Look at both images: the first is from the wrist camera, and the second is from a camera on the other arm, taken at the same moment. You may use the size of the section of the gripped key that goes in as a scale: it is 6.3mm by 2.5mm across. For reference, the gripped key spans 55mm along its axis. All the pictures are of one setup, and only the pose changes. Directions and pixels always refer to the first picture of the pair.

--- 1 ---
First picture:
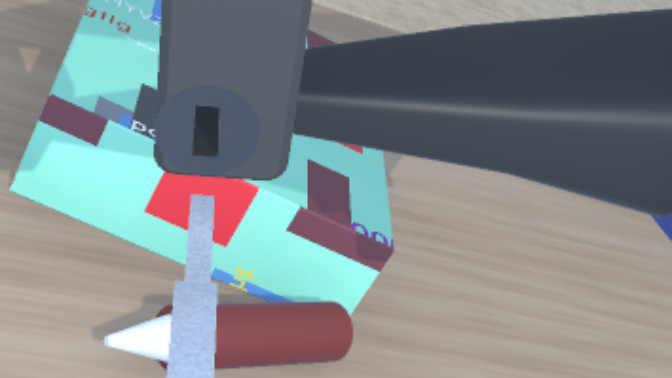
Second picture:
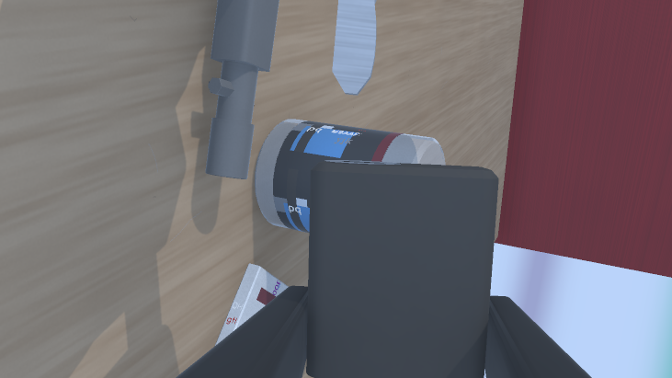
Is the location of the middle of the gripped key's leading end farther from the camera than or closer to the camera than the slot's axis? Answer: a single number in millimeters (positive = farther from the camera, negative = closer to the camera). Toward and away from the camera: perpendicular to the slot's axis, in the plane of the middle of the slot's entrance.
2.2
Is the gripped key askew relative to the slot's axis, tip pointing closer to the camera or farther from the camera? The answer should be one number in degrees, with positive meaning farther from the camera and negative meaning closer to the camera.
3.6
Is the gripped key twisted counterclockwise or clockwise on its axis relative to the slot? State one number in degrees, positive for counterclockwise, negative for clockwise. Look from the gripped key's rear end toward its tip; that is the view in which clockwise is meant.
1.8
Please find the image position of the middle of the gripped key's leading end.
(202,202)
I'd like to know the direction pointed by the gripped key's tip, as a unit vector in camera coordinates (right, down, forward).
[0.04, -0.63, 0.78]
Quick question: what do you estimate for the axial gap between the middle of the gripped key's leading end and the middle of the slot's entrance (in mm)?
10.7 mm

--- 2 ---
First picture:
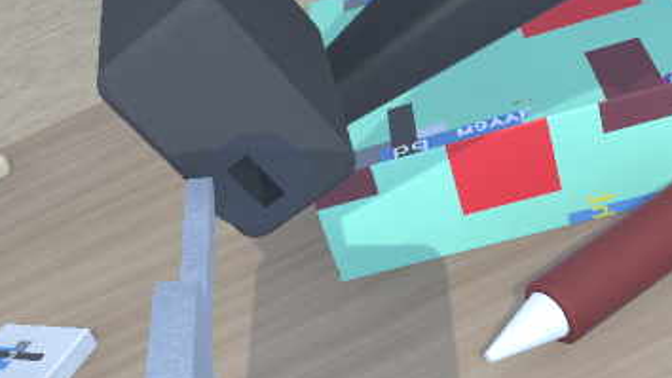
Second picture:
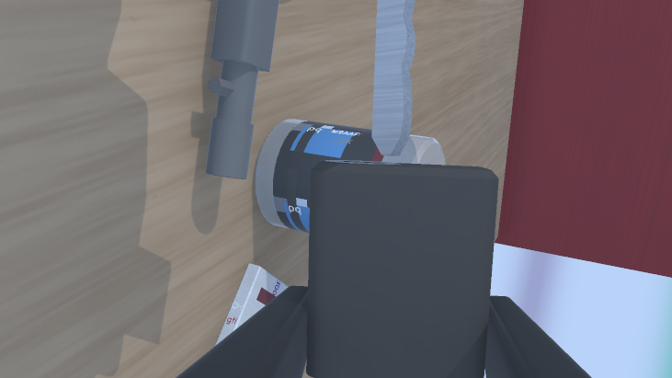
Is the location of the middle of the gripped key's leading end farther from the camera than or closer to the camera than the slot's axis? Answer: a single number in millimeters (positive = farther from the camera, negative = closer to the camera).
-1.1
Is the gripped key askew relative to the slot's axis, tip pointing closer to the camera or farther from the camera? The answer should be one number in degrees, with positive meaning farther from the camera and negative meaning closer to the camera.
-3.0
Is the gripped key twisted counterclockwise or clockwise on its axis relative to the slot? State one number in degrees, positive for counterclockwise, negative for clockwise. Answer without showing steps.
-34.7
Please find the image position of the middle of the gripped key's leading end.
(201,185)
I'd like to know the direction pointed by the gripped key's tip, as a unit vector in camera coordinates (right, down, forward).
[0.03, -0.67, 0.74]
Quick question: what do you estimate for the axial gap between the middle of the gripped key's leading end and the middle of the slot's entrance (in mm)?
1.2 mm

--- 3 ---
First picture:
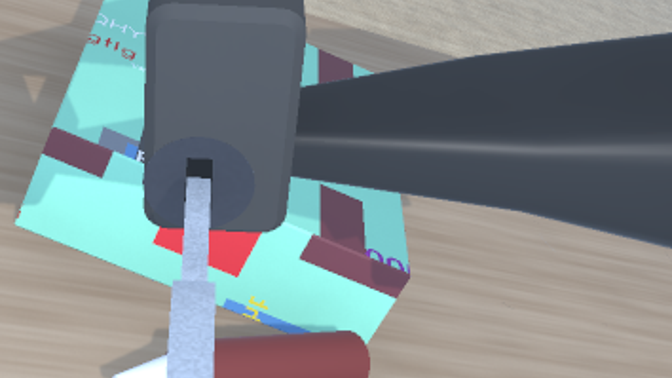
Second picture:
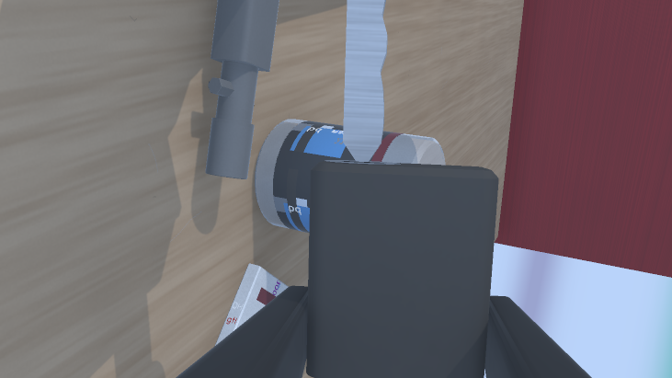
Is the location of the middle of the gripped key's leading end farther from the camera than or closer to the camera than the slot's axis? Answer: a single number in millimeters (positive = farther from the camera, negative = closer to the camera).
0.0
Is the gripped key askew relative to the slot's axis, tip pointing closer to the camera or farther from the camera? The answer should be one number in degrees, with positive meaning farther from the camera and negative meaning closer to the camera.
0.0
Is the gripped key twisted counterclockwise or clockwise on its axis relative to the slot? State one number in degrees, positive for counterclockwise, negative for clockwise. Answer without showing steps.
0.0
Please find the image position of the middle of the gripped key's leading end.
(198,185)
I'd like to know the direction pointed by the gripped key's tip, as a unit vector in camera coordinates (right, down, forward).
[0.03, -0.67, 0.74]
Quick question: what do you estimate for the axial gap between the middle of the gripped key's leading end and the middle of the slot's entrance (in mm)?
0.1 mm

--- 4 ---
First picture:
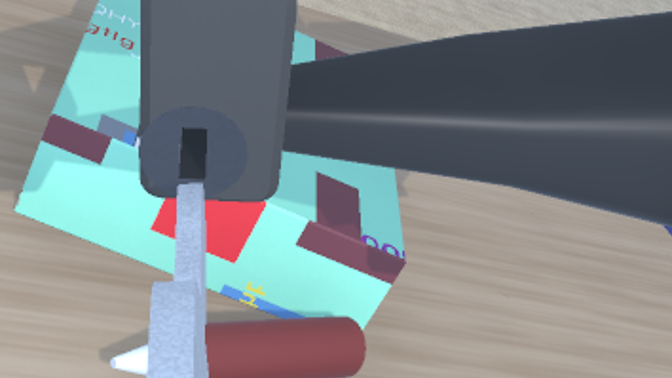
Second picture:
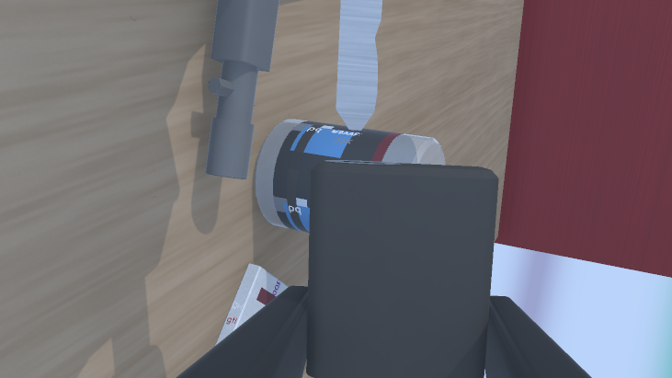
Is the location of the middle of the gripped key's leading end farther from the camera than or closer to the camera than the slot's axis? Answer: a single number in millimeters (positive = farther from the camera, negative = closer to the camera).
1.4
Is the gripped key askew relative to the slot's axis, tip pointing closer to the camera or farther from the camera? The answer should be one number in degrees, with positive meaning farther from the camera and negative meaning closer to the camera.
1.1
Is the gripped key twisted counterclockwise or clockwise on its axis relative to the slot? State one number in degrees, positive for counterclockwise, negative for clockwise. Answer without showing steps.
7.1
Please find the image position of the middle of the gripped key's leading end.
(192,190)
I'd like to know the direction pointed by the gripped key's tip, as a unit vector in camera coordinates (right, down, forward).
[0.01, -0.66, 0.75]
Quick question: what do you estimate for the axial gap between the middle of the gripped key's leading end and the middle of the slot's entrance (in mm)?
5.1 mm
